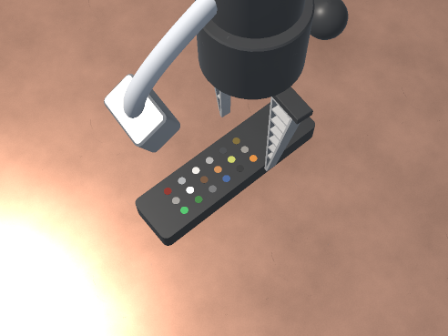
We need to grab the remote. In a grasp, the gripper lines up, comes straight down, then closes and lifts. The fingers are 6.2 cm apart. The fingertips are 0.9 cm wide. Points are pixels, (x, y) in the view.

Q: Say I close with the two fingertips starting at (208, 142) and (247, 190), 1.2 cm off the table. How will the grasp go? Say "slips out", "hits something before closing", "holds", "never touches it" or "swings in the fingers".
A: holds
